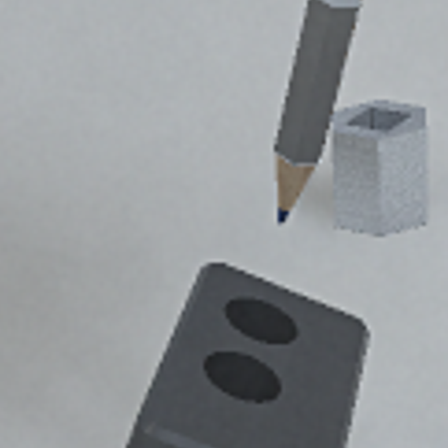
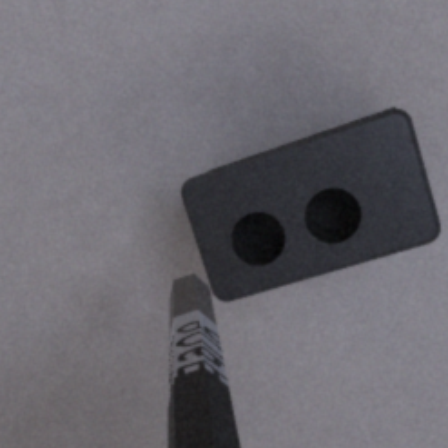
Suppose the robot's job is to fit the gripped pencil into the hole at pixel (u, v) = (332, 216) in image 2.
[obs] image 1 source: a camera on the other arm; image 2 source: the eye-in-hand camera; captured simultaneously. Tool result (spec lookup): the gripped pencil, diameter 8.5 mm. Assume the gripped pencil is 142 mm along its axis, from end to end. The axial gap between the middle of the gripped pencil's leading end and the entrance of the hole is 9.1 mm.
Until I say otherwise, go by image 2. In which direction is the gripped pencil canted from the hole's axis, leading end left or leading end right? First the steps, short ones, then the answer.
Leading end at (187, 276)
50 mm back along its center line: (194, 347)
If it were straight, that would be at (127, 328)
The difference has a component of 64.6 px right
At about 6.12 px/mm, that's 64.6 / 6.12 = 10.6 mm
Its rear end leans asin(10.6 / 50) = 12° that way, so its leading end points left
=> Left

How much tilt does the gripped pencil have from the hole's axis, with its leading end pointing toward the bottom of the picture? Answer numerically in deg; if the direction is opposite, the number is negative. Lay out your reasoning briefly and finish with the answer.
Leading end at (187, 276)
50 mm back along its center line: (194, 347)
If it were straight, that would be at (127, 328)
The difference has a component of 17.5 px toward the bottom of the picture
At about 6.08 px/mm, that's 17.5 / 6.08 = 2.9 mm
Its rear end leans asin(2.9 / 50) = 3° that way, so its leading end points toward the top of the picture
=> -3

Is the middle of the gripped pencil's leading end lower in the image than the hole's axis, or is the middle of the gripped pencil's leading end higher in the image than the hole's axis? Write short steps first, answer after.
Leading end at (187, 276), hole at (332, 216)
Gap along the axis ≈ 9.1 mm
Pushed straight in, it lands at (195, 270)
Its miss has a component of 58.1 px toward the bottom of the picture
Scale that way ≈ 4.38 px/mm
Offset = 58.1 / 4.38 = 13.3 mm
=> Lower
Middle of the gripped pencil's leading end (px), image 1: (280, 223)
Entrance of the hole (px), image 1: (242, 376)
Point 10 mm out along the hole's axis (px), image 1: (265, 323)
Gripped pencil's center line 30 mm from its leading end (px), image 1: (318, 67)
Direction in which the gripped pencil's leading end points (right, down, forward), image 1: [-0.19, 0.67, 0.71]
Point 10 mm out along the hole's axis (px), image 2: (332, 220)
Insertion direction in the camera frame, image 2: [0.21, -0.22, 0.95]
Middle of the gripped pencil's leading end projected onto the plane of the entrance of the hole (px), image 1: (262, 268)
